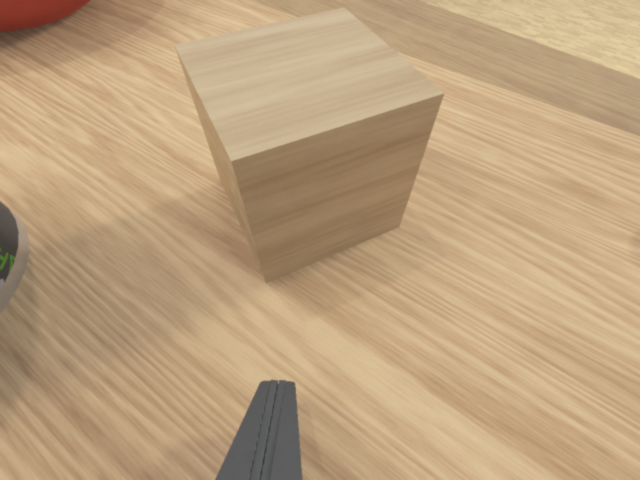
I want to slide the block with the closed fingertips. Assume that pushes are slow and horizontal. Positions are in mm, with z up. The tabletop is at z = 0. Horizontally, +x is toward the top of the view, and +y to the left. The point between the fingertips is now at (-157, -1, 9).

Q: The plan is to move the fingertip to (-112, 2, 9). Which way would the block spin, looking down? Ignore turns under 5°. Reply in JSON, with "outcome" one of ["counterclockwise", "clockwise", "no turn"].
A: {"outcome": "clockwise"}

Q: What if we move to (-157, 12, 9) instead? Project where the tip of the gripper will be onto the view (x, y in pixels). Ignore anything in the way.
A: (227, 389)
